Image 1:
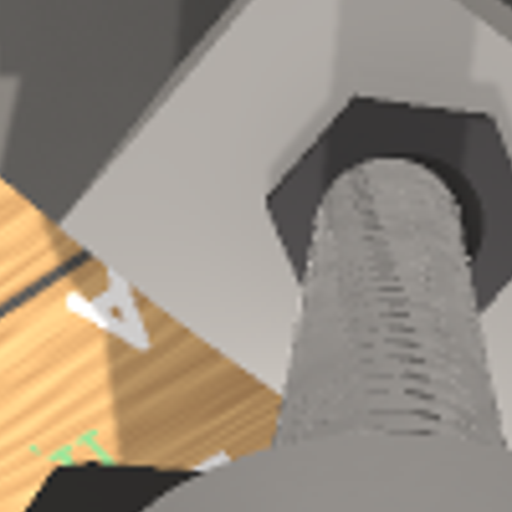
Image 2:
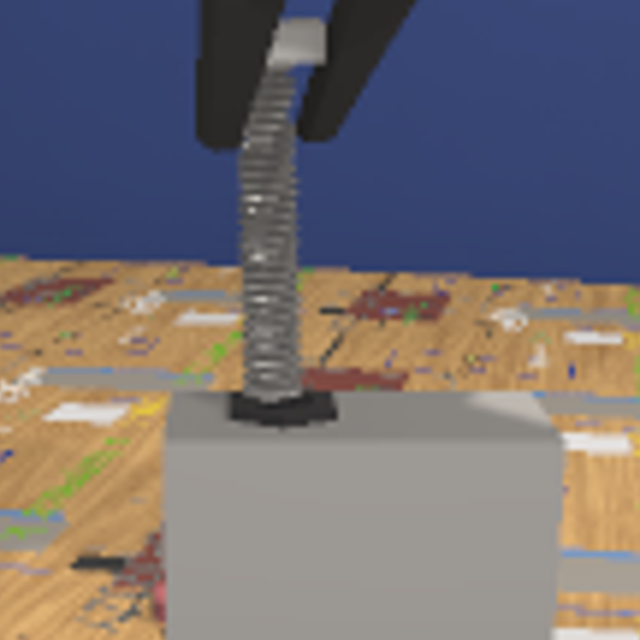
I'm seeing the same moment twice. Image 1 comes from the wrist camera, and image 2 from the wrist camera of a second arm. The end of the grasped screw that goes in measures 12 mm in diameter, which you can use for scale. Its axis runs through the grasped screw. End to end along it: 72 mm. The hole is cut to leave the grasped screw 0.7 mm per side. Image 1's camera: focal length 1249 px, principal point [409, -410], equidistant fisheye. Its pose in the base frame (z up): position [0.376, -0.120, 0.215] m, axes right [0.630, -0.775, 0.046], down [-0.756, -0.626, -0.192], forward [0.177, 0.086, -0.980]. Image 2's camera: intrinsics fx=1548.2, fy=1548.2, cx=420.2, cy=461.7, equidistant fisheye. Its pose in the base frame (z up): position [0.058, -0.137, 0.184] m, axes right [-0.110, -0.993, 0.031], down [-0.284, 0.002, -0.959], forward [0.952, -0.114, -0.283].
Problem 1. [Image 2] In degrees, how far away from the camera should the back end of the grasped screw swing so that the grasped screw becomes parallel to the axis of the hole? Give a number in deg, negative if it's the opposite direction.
0

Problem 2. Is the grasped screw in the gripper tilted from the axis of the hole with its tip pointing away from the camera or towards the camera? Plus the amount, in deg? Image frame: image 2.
0 deg

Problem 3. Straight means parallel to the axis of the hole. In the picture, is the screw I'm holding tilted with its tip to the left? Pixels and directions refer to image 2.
No

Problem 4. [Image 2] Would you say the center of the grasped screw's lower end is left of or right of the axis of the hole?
left
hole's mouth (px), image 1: [405, 226]
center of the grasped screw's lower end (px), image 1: [388, 221]
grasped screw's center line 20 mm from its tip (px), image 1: [388, 301]
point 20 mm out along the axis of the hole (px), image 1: [418, 311]
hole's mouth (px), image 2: [281, 399]
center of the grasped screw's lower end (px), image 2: [272, 393]
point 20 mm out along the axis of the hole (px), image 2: [282, 299]
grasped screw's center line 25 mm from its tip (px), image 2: [269, 267]
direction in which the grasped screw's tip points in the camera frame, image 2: [0.01, 0.96, 0.29]
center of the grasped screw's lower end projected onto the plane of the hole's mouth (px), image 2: [272, 399]
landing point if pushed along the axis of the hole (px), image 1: [388, 216]
